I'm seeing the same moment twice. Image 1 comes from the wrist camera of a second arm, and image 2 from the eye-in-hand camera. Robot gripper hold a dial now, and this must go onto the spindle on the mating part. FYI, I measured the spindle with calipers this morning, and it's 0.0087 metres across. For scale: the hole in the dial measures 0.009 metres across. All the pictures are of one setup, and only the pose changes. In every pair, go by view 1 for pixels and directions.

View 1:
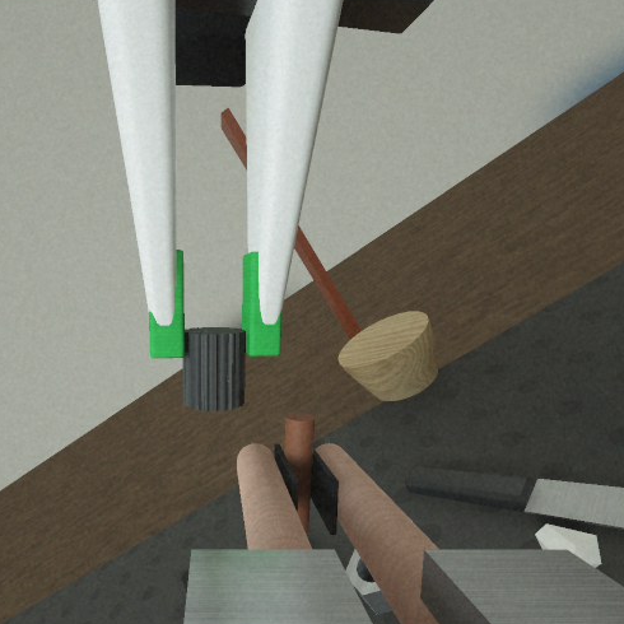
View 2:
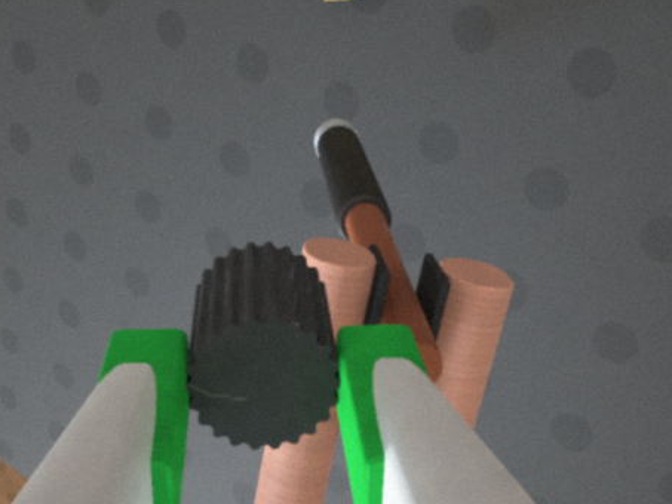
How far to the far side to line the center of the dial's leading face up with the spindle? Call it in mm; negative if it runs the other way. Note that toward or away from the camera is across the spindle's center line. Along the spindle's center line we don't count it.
-5.9
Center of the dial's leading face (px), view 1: (213, 402)

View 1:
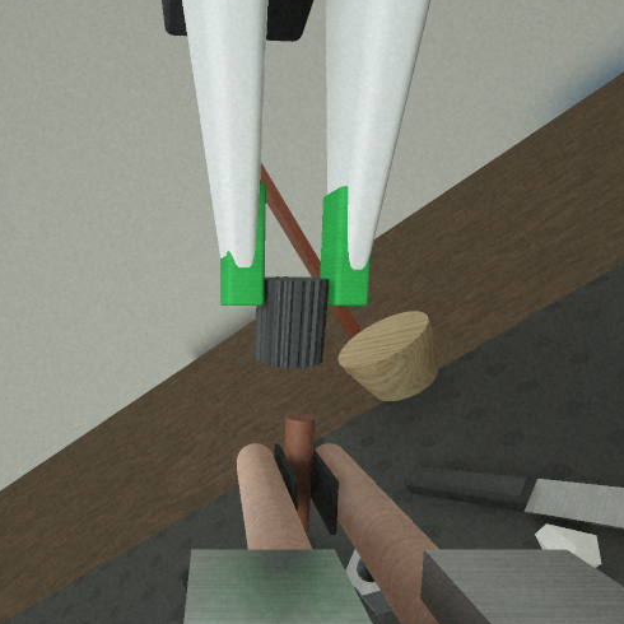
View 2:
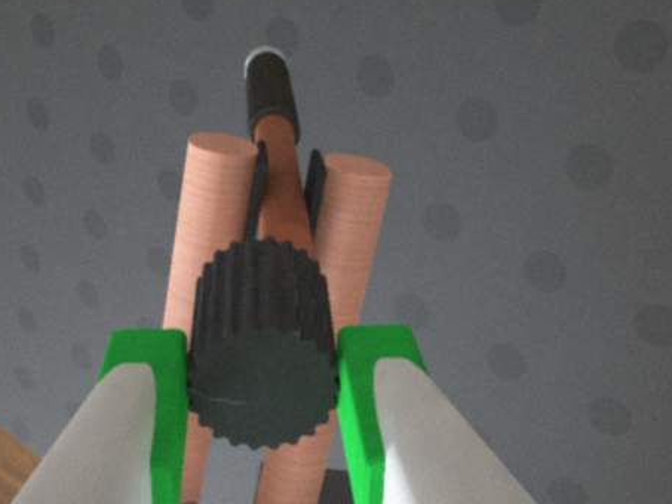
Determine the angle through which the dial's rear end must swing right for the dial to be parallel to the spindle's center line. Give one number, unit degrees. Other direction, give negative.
-1
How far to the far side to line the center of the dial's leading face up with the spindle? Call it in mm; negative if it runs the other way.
1.4
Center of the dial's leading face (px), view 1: (288, 359)

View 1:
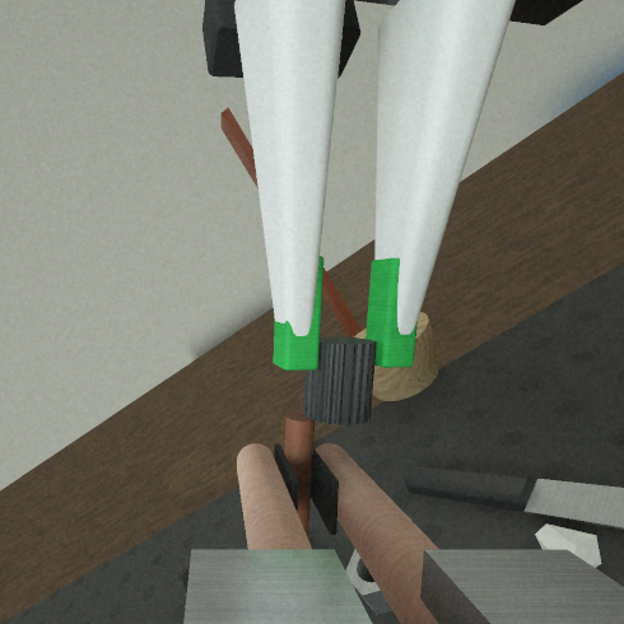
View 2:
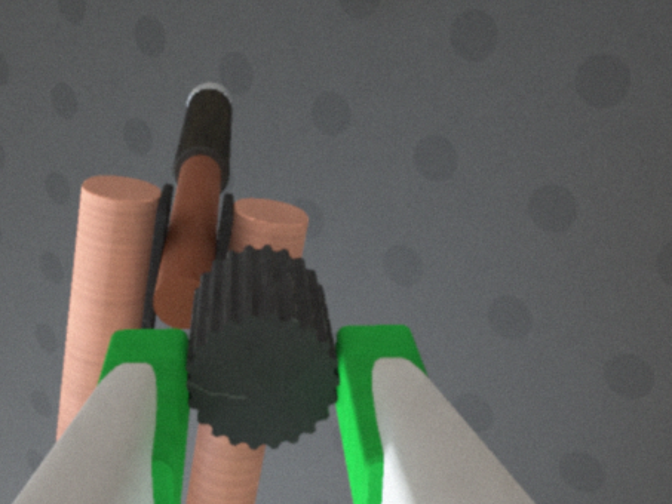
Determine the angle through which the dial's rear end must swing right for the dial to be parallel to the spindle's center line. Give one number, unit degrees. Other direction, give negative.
0
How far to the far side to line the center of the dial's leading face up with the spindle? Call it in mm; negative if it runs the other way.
-4.2
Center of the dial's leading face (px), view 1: (336, 415)

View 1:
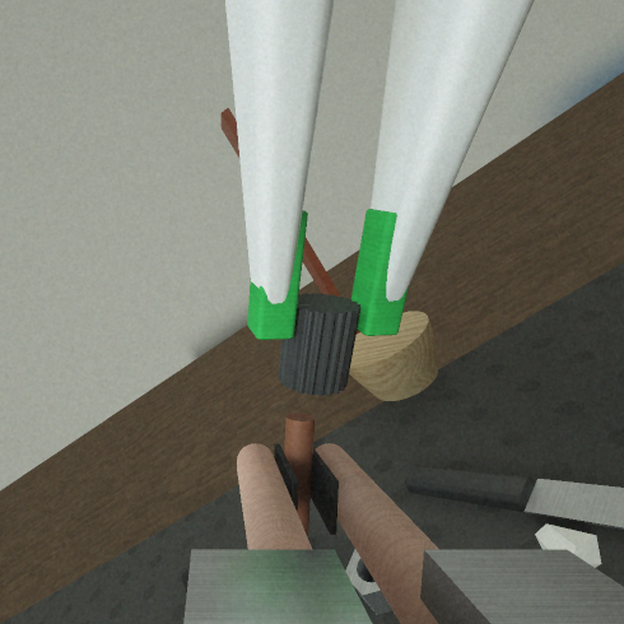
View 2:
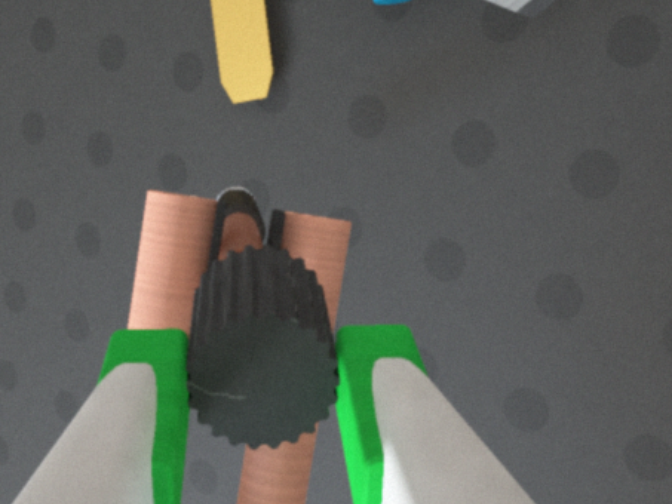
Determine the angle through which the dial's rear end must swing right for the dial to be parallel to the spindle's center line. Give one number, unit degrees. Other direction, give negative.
-4
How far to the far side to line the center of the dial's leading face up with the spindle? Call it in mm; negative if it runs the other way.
1.8
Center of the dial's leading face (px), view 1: (311, 379)

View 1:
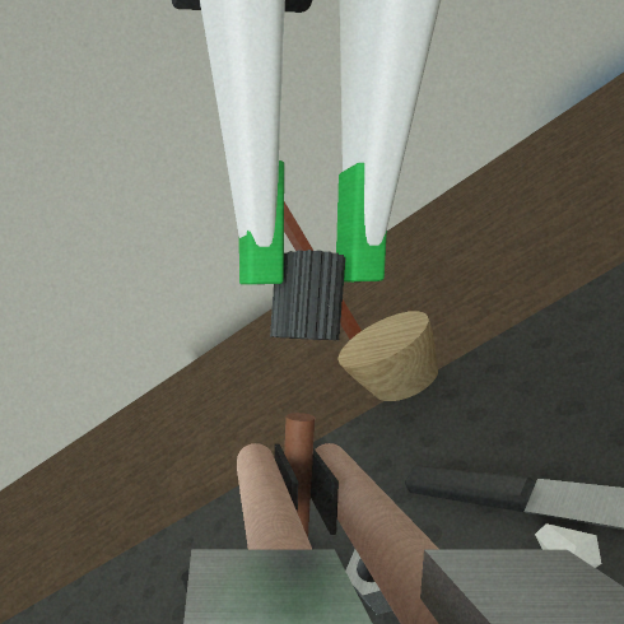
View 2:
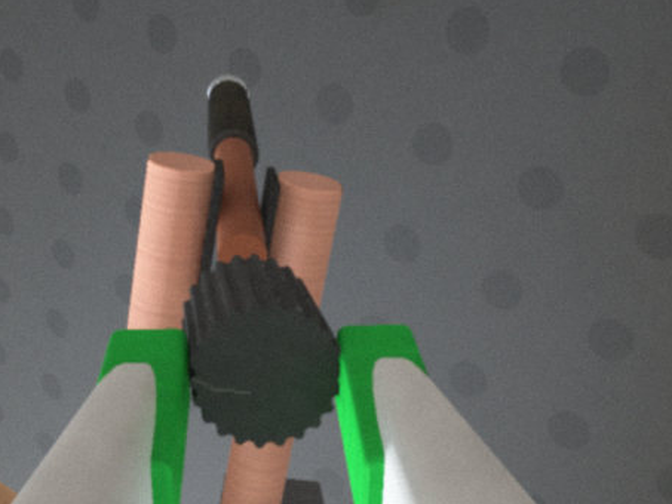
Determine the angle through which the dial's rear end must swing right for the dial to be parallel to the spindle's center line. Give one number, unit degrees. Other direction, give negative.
-1
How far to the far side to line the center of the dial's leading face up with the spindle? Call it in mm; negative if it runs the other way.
0.0
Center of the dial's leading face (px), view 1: (304, 338)

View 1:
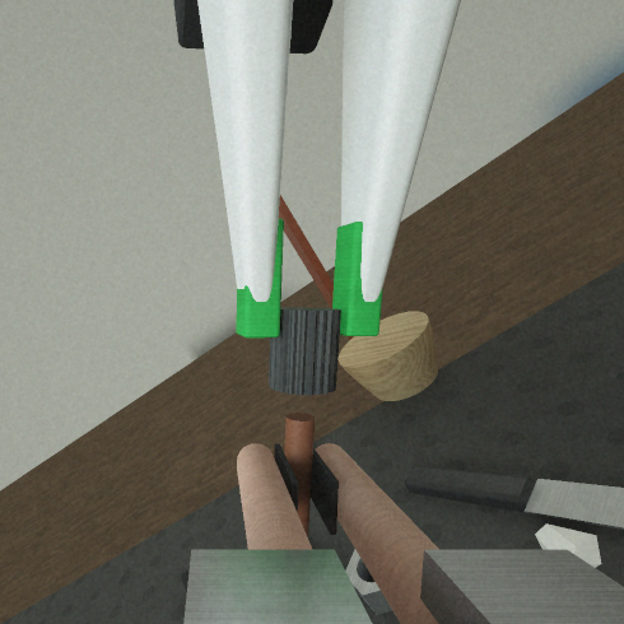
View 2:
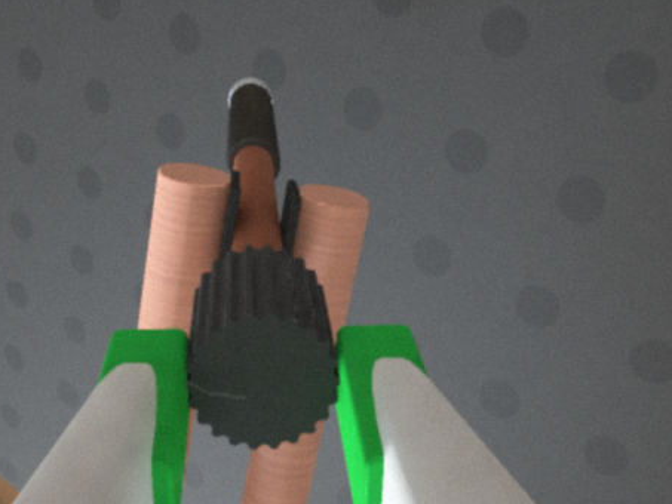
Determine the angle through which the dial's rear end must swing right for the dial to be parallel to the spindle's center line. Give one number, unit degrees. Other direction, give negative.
0
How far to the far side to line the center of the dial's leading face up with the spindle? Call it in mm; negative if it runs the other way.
0.0
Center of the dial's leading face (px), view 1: (301, 387)
